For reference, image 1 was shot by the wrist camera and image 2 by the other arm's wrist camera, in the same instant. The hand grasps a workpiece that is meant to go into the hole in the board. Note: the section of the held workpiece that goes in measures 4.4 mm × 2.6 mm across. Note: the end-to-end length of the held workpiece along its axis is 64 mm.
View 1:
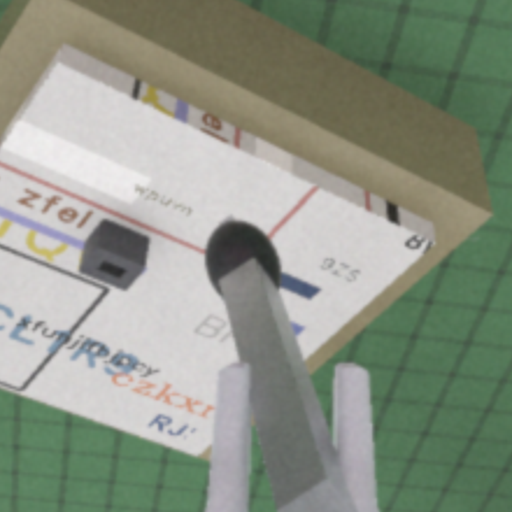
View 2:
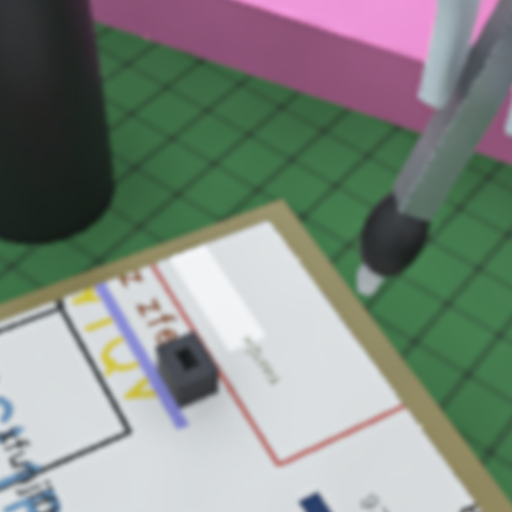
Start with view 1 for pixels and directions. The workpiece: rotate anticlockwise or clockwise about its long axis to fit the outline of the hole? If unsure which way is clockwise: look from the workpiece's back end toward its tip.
anticlockwise

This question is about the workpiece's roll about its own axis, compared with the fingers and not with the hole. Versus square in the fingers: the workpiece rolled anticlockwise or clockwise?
anticlockwise

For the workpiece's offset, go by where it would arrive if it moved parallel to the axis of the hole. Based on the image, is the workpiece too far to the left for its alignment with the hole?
No

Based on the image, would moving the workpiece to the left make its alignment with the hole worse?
No

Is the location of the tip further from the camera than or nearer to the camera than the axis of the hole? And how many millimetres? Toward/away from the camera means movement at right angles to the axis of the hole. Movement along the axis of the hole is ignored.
25.9 mm nearer

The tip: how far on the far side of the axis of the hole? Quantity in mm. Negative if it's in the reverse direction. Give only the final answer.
-25.9

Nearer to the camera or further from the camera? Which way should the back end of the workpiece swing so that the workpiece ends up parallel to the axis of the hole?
further

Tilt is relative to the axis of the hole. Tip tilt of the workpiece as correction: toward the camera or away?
As correction, the tip should be tilted 22° toward the camera.

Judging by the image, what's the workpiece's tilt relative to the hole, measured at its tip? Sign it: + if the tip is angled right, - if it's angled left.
-8°

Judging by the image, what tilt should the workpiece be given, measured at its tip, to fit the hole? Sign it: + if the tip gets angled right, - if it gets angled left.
8°

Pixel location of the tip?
[231, 225]

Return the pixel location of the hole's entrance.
[111, 269]

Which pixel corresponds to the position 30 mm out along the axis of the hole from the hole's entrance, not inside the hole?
[83, 418]

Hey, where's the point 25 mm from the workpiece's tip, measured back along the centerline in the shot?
[256, 309]

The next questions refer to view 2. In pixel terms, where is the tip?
[362, 287]

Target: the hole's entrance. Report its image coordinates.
[186, 358]

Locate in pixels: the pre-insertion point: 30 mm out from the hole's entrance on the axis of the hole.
[184, 247]

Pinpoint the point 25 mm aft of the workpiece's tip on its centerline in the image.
[427, 176]

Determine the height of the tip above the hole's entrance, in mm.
9.7

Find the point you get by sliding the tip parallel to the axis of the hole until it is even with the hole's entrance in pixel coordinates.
[356, 320]

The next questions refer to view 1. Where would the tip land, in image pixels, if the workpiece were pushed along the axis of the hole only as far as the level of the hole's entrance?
[234, 182]

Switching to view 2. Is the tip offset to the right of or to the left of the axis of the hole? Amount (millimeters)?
30.0 mm right
